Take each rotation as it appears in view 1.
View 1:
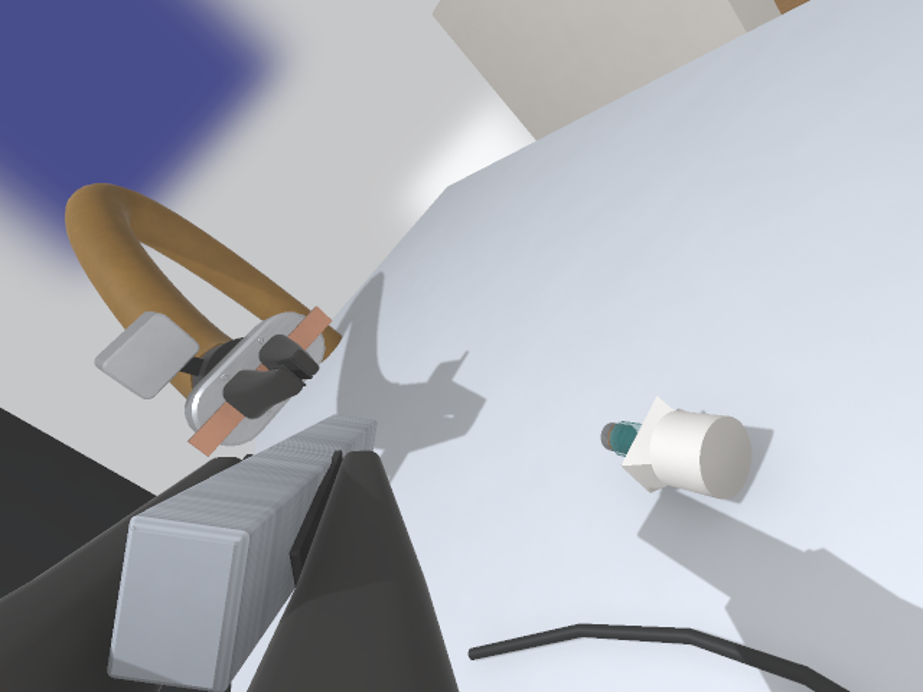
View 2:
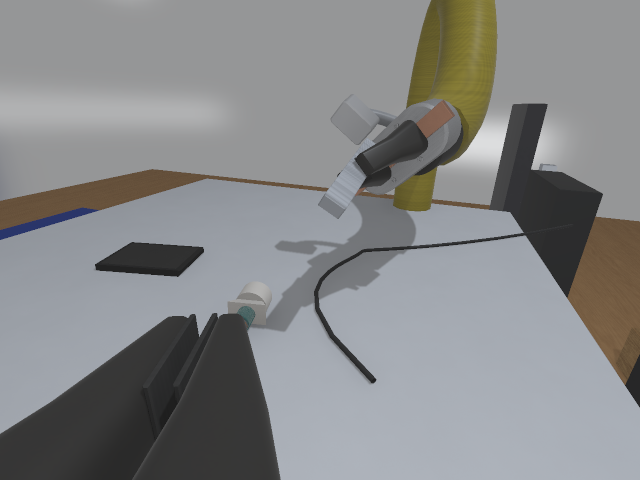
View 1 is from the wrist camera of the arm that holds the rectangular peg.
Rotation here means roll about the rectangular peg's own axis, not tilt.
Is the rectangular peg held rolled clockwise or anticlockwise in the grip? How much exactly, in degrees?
11° clockwise

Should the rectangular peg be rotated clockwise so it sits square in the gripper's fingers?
No

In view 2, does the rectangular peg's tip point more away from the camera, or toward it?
Toward
